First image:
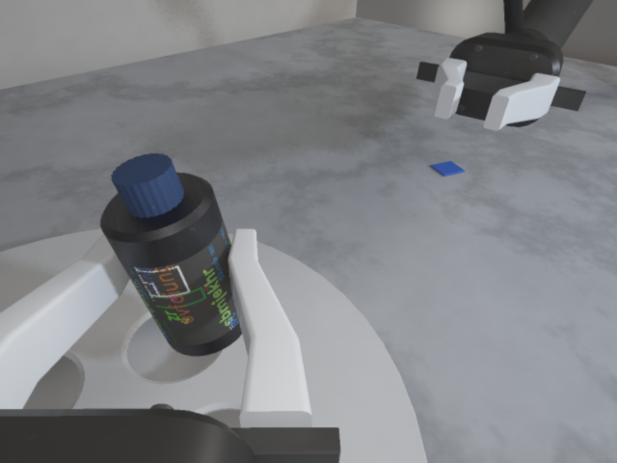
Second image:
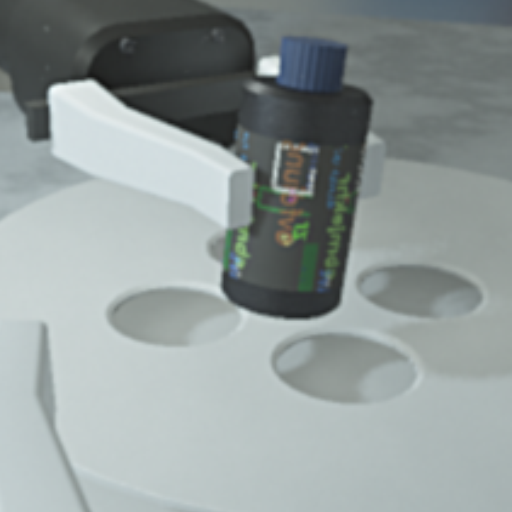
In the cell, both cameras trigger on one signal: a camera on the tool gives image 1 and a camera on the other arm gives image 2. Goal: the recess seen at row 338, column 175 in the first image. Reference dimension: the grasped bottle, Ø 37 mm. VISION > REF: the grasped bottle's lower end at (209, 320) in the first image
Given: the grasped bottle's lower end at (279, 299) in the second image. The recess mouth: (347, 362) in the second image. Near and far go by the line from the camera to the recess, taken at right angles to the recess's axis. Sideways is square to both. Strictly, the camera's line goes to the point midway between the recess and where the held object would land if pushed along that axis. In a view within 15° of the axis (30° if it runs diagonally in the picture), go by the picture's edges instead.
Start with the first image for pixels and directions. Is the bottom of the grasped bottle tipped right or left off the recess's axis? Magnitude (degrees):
9° right

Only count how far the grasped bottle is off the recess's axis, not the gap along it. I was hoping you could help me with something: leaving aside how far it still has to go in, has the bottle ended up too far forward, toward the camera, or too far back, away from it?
forward

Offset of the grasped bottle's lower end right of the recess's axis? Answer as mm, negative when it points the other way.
16

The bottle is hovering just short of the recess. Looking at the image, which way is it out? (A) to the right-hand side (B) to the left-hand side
A
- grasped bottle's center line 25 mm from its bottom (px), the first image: (192, 281)
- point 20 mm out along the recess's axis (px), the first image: (167, 310)
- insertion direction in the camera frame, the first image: [-0.03, 0.79, 0.61]
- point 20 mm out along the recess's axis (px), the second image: (351, 306)
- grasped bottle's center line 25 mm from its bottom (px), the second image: (290, 220)
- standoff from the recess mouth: 24 mm
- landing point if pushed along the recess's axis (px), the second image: (276, 366)
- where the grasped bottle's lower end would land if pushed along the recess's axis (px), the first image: (216, 354)

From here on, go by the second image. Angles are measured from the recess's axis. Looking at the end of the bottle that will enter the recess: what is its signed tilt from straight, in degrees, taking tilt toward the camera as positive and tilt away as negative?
7°

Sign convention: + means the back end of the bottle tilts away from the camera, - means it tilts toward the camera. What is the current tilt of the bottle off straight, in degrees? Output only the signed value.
+7
